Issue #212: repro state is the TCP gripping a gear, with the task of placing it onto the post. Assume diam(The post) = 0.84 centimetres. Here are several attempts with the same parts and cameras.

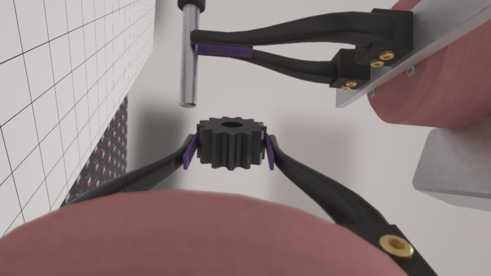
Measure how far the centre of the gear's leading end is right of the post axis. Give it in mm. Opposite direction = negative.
+21

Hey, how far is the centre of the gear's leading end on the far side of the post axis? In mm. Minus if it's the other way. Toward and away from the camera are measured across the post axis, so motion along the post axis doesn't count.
-3

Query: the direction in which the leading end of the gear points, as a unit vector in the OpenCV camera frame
[0.05, -0.95, -0.30]

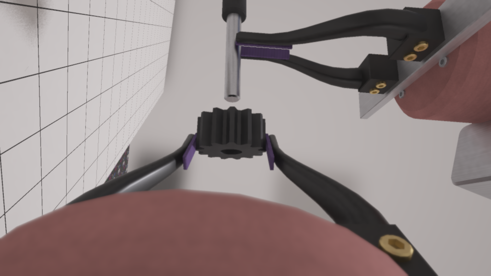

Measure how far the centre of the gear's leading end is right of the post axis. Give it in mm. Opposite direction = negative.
0

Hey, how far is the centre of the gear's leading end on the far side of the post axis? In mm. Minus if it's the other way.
0

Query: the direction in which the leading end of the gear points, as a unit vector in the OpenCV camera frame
[0.01, -0.95, 0.30]

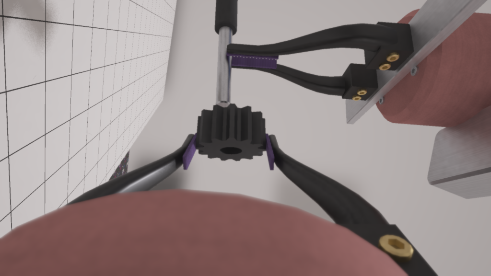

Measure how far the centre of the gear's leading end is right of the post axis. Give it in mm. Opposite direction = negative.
+5

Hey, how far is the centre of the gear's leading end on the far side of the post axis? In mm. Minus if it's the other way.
-11

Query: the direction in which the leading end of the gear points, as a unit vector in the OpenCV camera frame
[0.00, -0.92, 0.38]

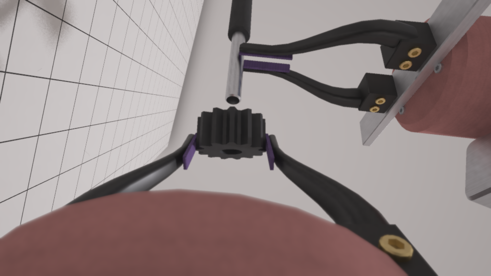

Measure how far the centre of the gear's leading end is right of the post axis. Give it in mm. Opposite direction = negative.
0

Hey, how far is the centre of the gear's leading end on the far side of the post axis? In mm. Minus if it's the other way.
+1

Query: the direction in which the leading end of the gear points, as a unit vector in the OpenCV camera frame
[0.01, -0.95, 0.30]

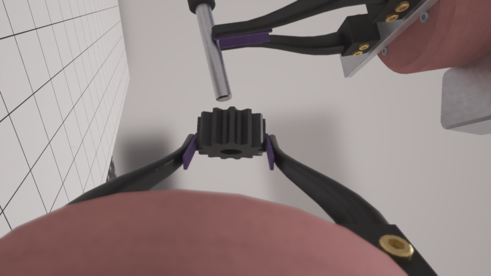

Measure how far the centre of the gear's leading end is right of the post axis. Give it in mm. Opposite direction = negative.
+1

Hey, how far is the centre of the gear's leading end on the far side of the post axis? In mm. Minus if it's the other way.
+2

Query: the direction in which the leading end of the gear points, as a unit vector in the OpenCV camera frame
[0.01, -0.95, 0.30]

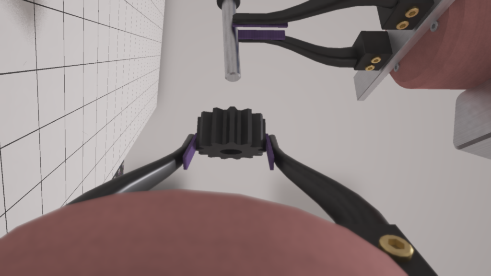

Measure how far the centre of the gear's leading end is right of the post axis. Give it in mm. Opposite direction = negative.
-2

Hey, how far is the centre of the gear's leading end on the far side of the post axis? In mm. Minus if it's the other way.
+3

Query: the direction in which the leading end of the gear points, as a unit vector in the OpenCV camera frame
[0.01, -0.95, 0.30]

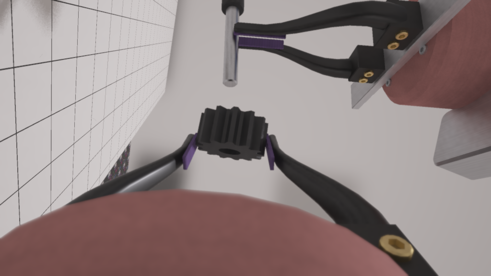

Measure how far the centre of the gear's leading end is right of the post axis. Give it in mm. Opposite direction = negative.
+3

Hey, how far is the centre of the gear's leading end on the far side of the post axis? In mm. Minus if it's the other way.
-8

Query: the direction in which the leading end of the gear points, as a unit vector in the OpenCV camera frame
[0.14, -0.94, 0.31]

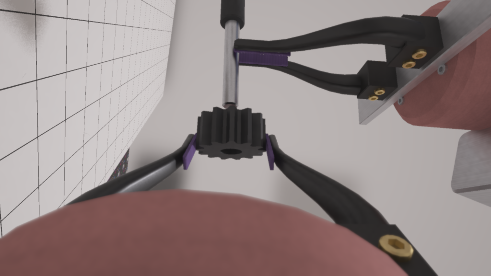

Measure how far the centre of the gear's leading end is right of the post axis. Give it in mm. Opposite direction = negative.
+1

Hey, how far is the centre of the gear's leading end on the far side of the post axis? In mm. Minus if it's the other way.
0

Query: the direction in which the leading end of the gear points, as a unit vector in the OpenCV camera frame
[0.01, -0.95, 0.32]
